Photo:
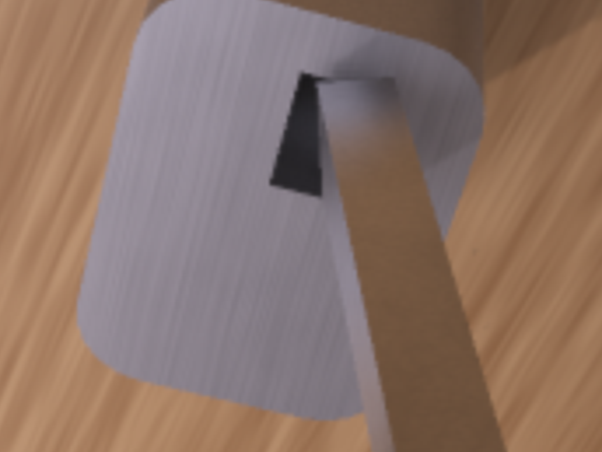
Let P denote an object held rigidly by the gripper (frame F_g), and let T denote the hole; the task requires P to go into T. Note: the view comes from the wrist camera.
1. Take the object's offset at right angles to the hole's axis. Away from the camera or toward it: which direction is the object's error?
Toward the camera.
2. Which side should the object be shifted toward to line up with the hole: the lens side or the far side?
the far side
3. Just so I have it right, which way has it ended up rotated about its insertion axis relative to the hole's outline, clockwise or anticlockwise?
Anticlockwise
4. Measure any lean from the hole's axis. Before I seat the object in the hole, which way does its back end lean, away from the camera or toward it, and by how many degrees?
Toward the camera, by 5 degrees.
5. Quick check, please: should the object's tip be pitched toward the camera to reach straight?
Yes
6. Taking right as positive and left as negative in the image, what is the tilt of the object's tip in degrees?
-9°
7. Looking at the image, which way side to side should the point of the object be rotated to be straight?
Right
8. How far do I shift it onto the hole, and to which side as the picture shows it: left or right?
3.5 mm to the left
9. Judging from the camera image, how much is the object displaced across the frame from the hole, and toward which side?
3.5 mm toward the right
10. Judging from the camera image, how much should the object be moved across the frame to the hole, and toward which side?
3.5 mm toward the left
